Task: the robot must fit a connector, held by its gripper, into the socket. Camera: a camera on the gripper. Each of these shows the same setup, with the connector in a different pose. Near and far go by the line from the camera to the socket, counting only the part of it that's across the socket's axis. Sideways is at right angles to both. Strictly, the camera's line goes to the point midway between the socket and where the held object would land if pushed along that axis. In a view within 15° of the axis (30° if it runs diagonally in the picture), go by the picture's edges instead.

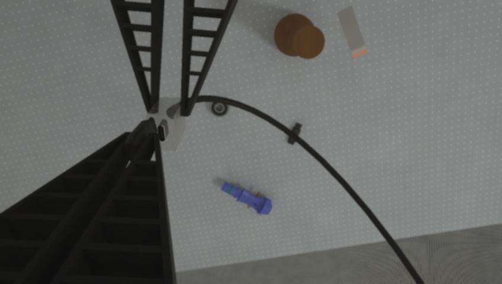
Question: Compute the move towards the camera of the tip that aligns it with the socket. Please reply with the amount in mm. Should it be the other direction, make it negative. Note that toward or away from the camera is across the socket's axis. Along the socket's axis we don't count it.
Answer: -3.8
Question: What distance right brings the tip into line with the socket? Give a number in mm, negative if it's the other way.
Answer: +5.1
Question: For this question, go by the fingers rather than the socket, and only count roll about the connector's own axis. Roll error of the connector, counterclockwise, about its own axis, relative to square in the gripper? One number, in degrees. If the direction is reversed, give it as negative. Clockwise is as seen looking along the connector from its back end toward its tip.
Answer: +10.2
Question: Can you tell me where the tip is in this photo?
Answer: (153, 125)
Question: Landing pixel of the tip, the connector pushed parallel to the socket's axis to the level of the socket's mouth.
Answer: (155, 122)

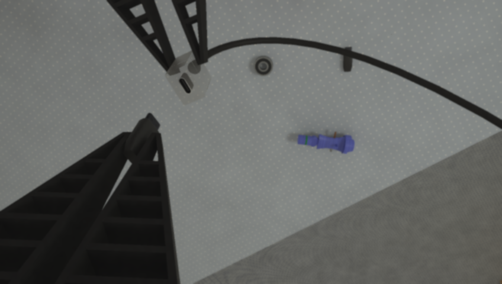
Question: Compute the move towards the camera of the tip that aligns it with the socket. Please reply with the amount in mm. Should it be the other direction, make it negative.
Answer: +12.1
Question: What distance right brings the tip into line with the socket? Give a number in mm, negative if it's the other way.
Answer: +5.3
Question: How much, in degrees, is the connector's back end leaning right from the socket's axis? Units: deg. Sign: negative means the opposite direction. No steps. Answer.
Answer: 0.0
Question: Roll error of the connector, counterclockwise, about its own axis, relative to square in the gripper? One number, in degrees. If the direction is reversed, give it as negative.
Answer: +28.3
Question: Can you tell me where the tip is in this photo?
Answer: (153, 119)
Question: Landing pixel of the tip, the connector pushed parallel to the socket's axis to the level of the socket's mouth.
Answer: (165, 99)

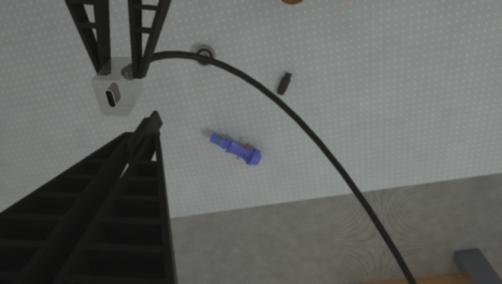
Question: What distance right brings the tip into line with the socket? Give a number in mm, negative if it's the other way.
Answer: -21.7
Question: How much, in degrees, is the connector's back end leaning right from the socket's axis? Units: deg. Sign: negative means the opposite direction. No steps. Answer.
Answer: -5.1
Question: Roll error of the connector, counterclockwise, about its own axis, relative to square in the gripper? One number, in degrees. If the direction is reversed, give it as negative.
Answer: +11.1
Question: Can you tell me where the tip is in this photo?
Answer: (158, 117)
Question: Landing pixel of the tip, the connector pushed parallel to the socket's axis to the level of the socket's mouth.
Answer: (158, 116)

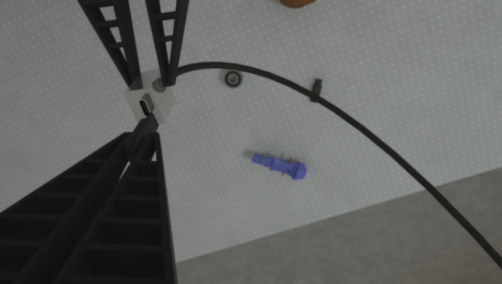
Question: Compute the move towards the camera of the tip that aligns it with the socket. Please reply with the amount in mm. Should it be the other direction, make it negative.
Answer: +1.7
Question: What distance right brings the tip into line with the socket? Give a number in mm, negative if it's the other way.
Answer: -6.1
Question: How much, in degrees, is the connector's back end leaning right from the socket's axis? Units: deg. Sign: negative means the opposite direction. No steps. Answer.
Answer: 0.0
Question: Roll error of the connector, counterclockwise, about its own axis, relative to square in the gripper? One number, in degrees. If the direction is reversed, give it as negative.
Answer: +15.0
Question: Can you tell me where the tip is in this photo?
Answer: (153, 119)
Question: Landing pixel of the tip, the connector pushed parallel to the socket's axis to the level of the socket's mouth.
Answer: (155, 117)

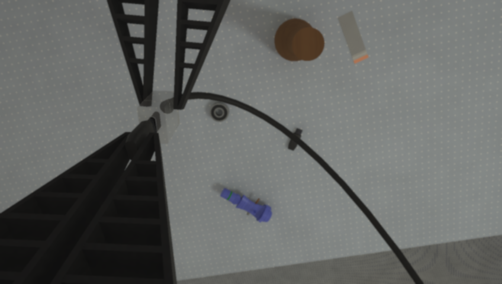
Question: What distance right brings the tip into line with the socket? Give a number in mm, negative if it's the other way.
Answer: -0.1
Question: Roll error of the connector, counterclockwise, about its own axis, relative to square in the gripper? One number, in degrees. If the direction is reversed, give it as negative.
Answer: +10.6
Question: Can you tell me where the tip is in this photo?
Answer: (152, 126)
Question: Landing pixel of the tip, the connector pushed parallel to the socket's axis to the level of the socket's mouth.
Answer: (153, 125)
